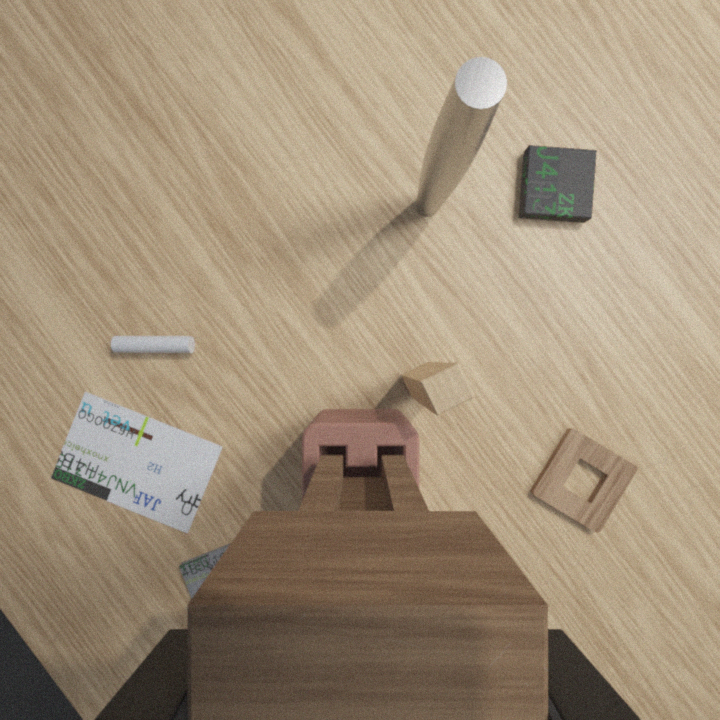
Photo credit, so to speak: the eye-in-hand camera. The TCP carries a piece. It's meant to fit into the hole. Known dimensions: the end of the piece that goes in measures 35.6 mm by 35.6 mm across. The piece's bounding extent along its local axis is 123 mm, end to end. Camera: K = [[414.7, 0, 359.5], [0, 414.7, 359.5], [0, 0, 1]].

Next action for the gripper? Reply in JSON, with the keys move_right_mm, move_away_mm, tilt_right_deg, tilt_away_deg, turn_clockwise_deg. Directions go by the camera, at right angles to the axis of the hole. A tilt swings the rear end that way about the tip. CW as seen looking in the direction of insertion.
{"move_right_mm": -0.4, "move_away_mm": -0.7, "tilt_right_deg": 0, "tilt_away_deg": 0, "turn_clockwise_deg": 0}
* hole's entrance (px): (361, 489)
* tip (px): (362, 496)
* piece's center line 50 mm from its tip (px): (363, 548)
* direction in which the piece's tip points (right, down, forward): [0.00, 0.00, 1.00]
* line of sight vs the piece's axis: 18°
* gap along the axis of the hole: 7.5 mm
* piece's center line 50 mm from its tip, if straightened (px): (363, 548)
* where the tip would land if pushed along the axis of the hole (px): (362, 490)
